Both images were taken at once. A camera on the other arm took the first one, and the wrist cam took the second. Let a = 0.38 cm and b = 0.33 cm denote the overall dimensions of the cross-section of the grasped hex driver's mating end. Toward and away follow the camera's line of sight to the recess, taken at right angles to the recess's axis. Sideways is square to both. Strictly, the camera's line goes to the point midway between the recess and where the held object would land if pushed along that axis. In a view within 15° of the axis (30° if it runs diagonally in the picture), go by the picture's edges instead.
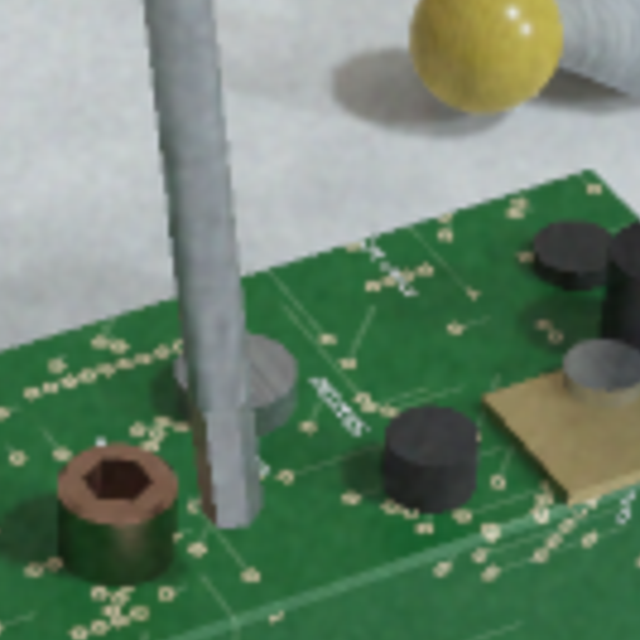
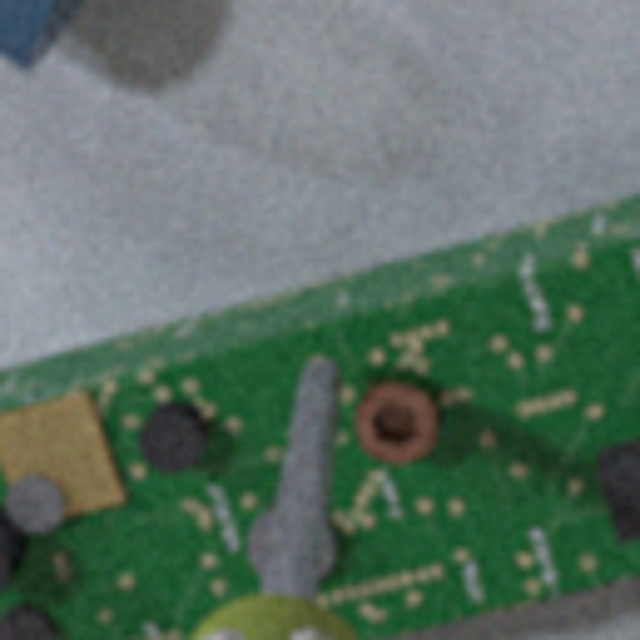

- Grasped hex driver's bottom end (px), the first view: [232, 510]
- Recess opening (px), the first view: [117, 479]
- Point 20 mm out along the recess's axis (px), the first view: [120, 215]
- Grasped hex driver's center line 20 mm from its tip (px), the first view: [205, 262]
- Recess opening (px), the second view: [394, 425]
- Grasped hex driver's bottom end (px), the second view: [322, 377]
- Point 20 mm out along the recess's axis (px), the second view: [363, 499]
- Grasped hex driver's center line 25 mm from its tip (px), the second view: [311, 452]
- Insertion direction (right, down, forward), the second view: [0.12, -0.25, 0.96]
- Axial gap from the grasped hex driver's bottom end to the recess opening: 0 mm
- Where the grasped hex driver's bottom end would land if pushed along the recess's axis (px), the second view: [323, 376]
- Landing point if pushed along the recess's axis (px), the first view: [232, 515]
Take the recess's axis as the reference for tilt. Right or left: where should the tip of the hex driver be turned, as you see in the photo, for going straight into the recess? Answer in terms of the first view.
left
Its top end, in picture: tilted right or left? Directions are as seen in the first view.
left
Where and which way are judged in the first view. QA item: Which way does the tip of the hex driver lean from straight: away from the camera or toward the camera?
The tip leans 4.2° away from the camera.
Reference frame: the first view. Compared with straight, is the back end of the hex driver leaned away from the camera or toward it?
Toward the camera
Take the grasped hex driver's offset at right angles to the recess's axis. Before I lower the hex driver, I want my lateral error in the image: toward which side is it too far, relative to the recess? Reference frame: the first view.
The right.
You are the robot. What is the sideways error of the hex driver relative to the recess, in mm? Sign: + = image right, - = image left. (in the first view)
+7 mm
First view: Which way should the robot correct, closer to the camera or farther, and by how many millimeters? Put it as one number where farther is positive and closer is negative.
+3 mm
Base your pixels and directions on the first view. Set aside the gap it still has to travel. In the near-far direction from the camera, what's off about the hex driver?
It's too near the camera.
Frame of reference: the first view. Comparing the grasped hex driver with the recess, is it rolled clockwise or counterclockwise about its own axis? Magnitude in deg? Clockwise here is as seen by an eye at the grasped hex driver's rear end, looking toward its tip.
Can't tell exactly from this view: probably between 3.0 degrees clockwise and 25.0 degrees counterclockwise. I'd look again from closer, or from another side.
